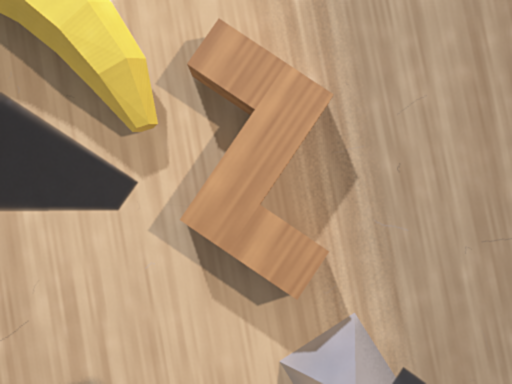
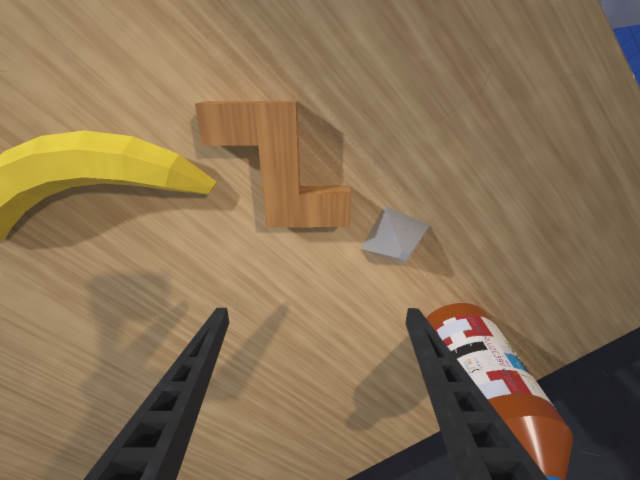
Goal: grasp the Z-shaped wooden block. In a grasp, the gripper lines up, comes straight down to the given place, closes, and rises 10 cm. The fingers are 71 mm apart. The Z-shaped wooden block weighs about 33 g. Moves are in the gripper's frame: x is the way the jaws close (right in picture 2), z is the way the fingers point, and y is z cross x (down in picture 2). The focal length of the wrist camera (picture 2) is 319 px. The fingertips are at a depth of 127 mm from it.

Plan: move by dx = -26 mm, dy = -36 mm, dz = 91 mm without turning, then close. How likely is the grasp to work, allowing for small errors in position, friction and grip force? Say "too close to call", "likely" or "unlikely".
too close to call

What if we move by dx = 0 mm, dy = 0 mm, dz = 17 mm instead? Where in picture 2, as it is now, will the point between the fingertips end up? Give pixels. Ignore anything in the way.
(317, 290)

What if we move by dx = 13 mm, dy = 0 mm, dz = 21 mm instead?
(346, 285)

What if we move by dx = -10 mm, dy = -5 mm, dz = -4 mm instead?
(290, 311)

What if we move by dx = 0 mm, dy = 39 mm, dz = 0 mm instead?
(317, 381)

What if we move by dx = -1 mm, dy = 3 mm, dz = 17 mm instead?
(315, 295)

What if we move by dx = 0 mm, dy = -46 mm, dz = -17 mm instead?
(317, 231)

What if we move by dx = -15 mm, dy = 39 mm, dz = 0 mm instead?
(283, 381)

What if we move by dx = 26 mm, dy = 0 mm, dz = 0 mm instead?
(382, 315)
